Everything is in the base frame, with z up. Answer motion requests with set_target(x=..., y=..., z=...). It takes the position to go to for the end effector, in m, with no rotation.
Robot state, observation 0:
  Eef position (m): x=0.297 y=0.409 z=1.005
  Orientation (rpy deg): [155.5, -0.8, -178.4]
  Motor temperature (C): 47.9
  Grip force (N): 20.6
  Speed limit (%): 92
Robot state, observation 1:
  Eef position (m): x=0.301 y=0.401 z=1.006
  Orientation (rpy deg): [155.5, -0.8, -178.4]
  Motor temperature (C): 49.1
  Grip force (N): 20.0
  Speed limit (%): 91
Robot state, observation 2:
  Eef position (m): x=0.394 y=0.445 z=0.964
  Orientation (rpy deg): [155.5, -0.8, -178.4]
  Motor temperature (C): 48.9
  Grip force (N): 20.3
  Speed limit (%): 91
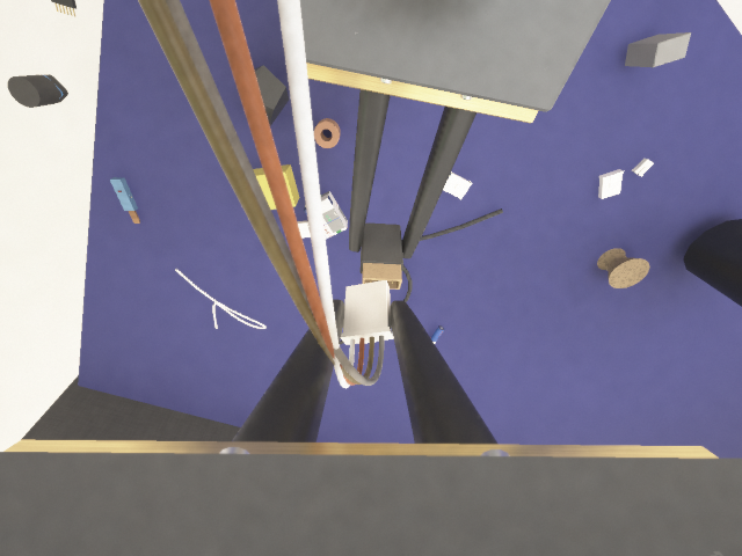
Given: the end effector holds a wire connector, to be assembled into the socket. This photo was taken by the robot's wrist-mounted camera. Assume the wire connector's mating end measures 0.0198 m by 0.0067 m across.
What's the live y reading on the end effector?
0.445
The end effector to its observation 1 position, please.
set_target(x=0.301, y=0.401, z=1.006)
